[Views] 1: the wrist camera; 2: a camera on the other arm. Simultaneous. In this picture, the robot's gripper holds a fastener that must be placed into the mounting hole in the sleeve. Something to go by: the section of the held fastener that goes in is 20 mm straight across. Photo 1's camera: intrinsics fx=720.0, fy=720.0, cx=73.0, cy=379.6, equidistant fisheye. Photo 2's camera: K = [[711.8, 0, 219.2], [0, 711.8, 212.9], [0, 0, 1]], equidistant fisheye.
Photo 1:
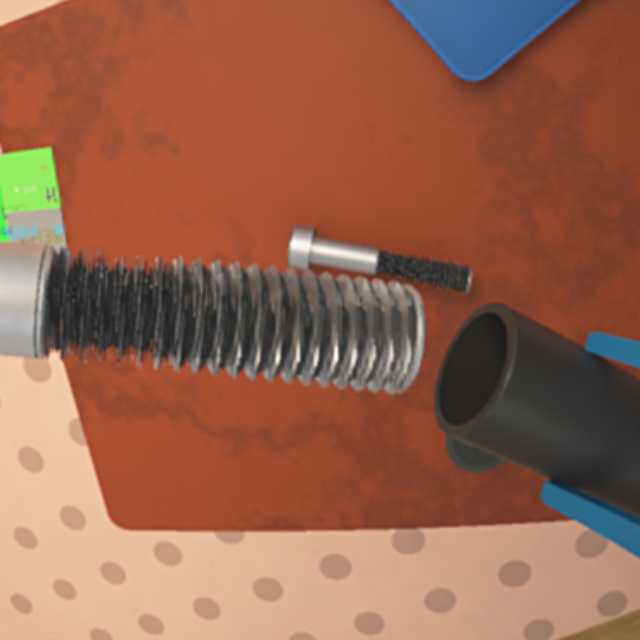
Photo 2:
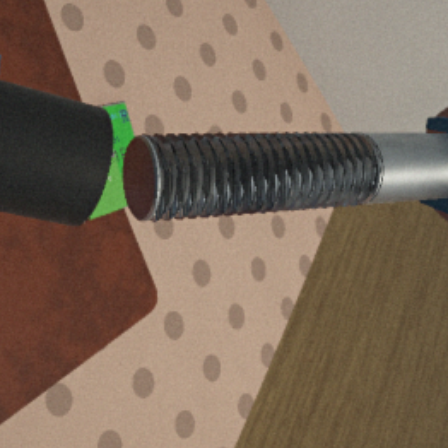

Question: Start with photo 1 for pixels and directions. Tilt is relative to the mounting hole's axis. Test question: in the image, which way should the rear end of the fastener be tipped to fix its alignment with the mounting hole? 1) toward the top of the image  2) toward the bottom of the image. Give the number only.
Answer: 1

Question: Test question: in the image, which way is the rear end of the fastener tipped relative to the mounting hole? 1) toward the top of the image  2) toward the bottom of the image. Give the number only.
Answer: 2

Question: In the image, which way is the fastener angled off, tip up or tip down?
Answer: Tip up

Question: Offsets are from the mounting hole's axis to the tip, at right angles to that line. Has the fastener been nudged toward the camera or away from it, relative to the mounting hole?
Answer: Away from it

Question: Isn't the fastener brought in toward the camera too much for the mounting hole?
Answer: No

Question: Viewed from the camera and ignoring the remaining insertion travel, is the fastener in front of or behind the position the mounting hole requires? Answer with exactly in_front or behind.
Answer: behind
